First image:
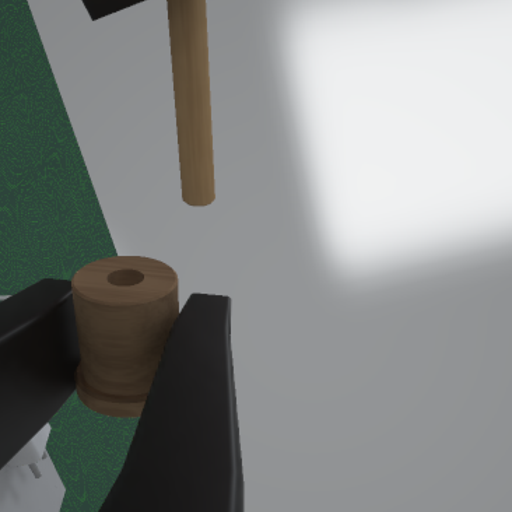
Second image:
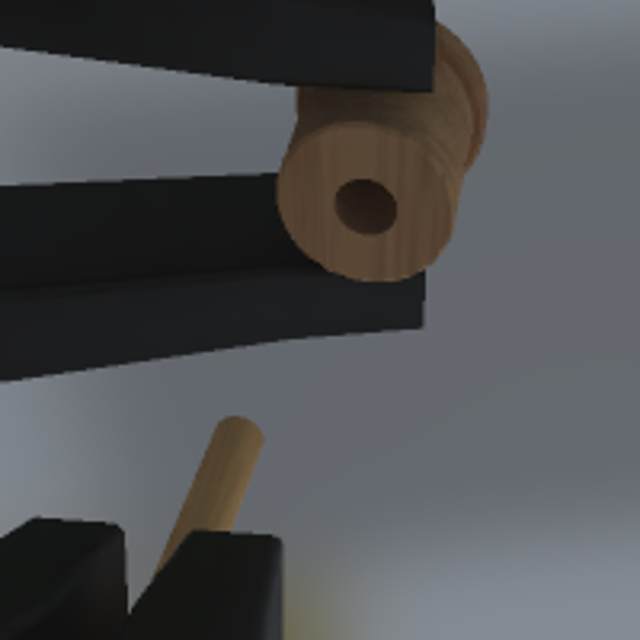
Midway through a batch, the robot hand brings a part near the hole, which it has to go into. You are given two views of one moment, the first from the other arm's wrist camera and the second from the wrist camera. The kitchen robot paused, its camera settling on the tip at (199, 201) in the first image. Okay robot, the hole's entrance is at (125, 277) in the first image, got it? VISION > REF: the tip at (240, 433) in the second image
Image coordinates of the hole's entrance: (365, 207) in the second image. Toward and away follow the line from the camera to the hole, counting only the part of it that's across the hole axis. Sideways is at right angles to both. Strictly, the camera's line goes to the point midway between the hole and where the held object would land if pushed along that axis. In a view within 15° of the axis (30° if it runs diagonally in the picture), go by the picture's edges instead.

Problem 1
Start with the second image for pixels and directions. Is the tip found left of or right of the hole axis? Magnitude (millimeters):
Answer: Left, 5.5 mm
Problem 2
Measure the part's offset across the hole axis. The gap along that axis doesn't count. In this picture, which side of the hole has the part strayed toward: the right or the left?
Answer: It has strayed toward the left.
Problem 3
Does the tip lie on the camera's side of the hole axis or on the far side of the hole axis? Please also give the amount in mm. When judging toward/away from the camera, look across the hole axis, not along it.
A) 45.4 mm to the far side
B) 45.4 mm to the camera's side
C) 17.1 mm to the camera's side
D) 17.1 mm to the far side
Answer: D
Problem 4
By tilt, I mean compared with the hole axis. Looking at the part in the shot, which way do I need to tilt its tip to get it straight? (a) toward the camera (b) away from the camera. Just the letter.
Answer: a
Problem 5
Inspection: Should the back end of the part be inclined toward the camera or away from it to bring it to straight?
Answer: The back end should be inclined 2° away from the camera.
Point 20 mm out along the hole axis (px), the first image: (117, 168)
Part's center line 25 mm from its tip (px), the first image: (187, 17)
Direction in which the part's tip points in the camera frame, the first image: [-0.04, 0.84, 0.55]
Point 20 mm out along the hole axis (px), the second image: (335, 320)
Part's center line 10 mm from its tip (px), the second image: (215, 495)
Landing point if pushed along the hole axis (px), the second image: (277, 319)
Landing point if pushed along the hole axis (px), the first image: (199, 313)
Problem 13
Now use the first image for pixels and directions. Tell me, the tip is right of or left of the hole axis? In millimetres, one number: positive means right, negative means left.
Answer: +12.1
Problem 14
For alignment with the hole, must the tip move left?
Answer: Yes
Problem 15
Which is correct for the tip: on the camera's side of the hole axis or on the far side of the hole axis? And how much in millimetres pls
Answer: Camera's side, 13.2 mm
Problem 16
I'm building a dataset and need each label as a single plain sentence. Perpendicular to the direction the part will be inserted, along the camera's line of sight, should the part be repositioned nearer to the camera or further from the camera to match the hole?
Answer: It should be repositioned further from the camera.
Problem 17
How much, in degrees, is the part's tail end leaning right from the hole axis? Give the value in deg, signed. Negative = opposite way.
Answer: -3
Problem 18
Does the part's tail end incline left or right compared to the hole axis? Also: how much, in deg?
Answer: Left, 3°
